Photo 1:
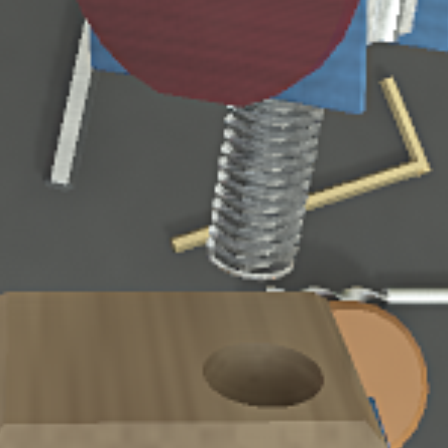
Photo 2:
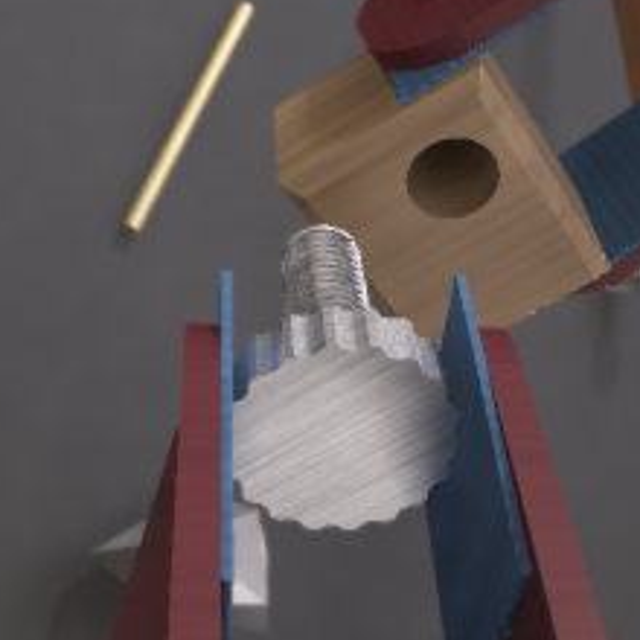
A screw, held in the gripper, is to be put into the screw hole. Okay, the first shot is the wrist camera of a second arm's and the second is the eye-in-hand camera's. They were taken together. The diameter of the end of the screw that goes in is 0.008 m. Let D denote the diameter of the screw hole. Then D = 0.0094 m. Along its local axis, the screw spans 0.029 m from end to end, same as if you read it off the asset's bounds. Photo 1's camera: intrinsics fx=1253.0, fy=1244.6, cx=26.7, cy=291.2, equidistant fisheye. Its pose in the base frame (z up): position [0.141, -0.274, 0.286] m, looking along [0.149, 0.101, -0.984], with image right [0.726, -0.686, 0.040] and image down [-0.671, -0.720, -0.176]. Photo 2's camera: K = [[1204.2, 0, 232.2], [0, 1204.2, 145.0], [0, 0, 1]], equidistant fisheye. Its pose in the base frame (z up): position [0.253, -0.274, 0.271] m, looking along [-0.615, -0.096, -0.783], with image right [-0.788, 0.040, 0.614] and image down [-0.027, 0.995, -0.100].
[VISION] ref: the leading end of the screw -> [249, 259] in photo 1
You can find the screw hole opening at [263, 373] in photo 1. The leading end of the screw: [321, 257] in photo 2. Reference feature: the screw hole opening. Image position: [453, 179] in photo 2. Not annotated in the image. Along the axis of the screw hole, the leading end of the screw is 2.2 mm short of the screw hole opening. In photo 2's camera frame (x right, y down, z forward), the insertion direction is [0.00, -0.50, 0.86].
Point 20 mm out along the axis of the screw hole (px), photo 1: [288, 129]
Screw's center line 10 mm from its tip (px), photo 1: [268, 154]
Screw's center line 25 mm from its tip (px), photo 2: [339, 414]
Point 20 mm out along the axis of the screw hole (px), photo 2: [489, 304]
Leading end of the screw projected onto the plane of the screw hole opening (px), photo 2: [319, 244]
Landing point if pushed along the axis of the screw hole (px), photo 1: [247, 281]

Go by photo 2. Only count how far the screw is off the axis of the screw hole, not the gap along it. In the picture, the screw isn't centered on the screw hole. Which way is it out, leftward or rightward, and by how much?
Leftward, 14.3 mm

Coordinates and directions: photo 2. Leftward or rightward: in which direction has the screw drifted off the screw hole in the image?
Leftward

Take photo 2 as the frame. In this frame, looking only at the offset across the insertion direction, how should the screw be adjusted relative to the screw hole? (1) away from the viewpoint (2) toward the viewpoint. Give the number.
2

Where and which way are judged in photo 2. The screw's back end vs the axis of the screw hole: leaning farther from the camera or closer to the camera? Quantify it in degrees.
Closer, 4°

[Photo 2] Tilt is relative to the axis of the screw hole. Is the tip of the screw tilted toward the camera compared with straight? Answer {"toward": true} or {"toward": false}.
{"toward": false}

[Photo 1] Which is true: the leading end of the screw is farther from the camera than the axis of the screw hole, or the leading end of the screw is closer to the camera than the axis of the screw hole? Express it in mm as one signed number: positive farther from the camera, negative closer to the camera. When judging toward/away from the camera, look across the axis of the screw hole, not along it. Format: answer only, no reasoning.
14.8

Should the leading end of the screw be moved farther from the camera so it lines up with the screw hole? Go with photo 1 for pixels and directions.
No
